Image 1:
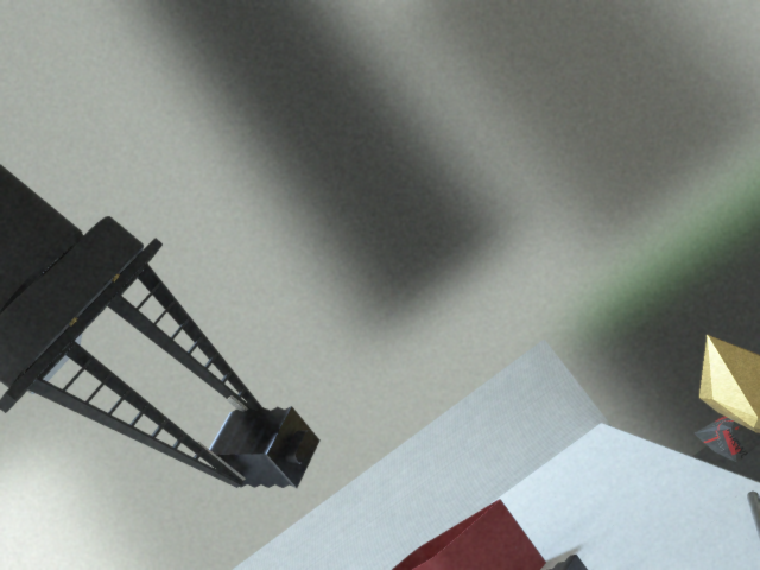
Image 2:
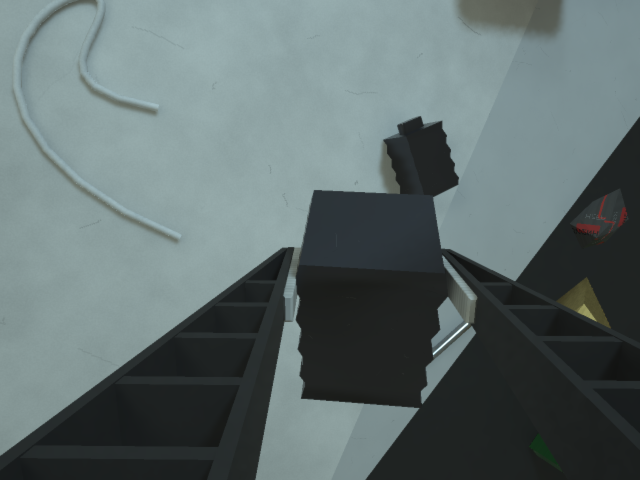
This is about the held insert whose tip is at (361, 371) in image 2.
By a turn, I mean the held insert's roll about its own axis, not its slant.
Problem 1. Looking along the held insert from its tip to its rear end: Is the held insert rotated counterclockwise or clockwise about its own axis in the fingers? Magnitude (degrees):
counterclockwise, 5 degrees
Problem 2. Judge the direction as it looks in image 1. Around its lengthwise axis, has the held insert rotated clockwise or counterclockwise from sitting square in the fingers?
counterclockwise
